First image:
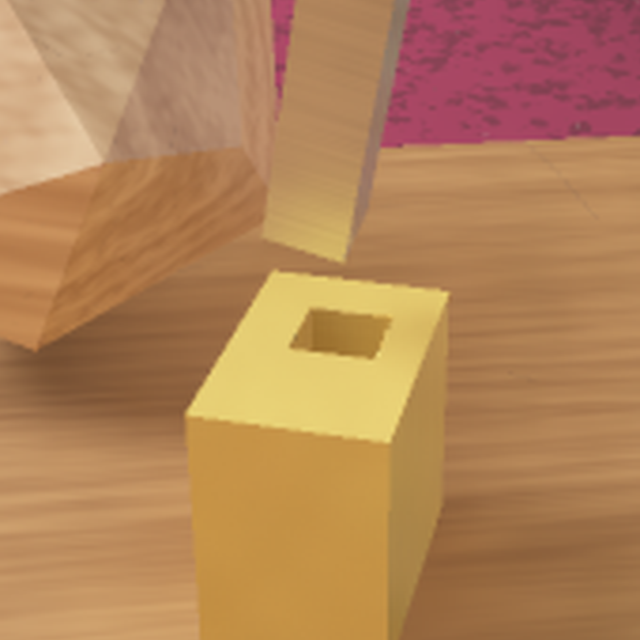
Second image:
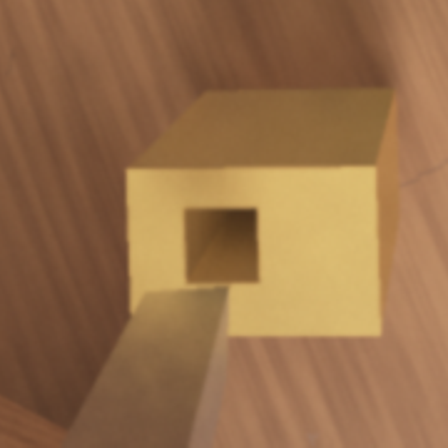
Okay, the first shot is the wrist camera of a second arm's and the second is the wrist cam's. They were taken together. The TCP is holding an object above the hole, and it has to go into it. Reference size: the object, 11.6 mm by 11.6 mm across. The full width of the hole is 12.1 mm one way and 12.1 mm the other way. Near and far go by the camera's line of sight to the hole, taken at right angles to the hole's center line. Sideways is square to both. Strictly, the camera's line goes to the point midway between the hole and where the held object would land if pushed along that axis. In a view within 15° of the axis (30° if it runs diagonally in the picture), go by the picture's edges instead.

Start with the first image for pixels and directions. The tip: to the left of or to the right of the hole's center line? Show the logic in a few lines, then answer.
Tip at (315, 224), hole at (342, 332)
Gap along the axis ≈ 16.4 mm
Pushed straight in, it lands at (317, 329)
Its miss has a component of 25.2 px left
Scale that way ≈ 7.05 px/mm
Offset = 25.2 / 7.05 = 3.6 mm
So: Left

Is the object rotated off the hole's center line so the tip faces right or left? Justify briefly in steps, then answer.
Tip at (315, 224)
30 mm back along its center line: (347, 39)
If it were straight, that would be at (312, 9)
The difference has a component of 34.3 px right
At about 8.02 px/mm, that's 34.3 / 8.02 = 4.3 mm
Its back end leans asin(4.3 / 30) = 8° that way, so its tip points left
So: Left

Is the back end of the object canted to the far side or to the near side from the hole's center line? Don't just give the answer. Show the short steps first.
If it were straight, the object would be seen about 64° from end-on
It's seen about 49° from end-on
Its back end leans 64 - 49 = 15° to the near side, so its tip points to the far side
So: Near side
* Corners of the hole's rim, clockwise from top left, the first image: (312, 306), (393, 316), (374, 358), (289, 348)
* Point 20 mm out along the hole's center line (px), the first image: (341, 203)
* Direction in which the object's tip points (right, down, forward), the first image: [-0.16, 0.68, 0.71]
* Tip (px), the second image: (185, 333)
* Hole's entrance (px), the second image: (221, 245)
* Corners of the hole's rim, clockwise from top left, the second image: (183, 209), (256, 208), (259, 282), (185, 283)
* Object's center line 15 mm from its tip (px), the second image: (167, 384)
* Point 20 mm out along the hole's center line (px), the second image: (175, 323)
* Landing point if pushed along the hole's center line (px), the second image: (222, 268)
